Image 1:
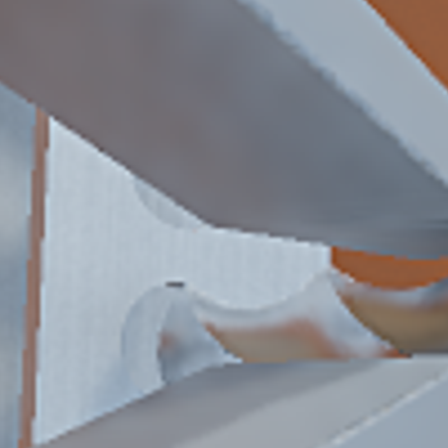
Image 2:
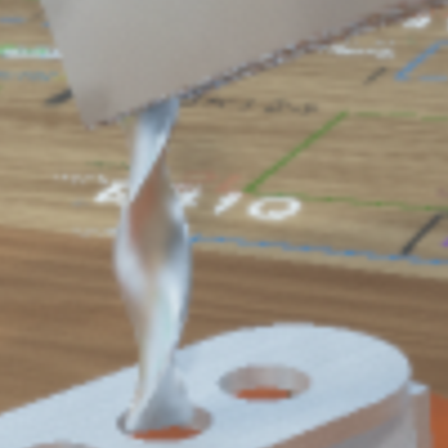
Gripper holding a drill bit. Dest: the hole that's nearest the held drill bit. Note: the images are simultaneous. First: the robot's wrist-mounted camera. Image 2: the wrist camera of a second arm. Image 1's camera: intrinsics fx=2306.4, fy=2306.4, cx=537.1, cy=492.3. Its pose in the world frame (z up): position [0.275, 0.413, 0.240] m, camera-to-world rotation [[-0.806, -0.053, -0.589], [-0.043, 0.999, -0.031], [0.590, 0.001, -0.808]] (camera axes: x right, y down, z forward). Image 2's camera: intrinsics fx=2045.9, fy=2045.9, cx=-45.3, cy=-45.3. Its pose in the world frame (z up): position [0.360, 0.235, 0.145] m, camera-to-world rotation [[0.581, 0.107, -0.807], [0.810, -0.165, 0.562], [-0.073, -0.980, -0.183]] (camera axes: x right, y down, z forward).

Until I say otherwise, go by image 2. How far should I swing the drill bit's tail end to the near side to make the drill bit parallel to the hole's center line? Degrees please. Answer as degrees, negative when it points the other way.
0
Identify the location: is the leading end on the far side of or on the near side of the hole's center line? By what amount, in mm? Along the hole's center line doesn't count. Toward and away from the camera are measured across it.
Near side, 0.4 mm
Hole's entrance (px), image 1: [178, 345]
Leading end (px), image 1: [180, 338]
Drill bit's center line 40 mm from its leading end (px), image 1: [402, 317]
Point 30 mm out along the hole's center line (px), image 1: [338, 327]
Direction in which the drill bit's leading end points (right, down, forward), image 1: [-0.59, -0.01, 0.81]
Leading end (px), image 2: [159, 421]
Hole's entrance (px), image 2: [165, 421]
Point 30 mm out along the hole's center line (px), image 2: [151, 194]
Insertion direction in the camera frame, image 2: [0.07, 0.98, 0.18]
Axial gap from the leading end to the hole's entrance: 0.2 mm
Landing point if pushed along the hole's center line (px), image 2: [160, 422]
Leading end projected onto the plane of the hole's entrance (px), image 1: [179, 338]
